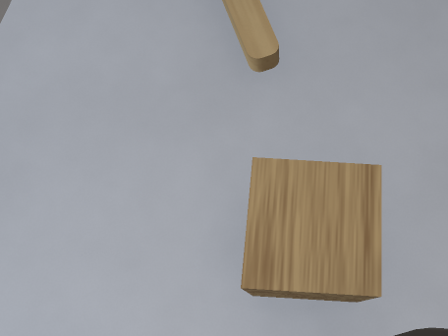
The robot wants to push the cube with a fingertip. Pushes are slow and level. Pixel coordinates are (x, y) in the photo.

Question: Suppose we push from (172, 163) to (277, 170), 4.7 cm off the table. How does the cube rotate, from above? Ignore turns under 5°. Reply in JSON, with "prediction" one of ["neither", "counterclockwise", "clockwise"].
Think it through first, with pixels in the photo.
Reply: In the photo, it goes mostly right.
The center of mass is at (310, 237). Projected to the push's height, it's at (313, 226).
The push's line passes above the center of mass.
Pushing right, above the center of mass, turns it clockwise.
Answer: {"prediction": "clockwise"}
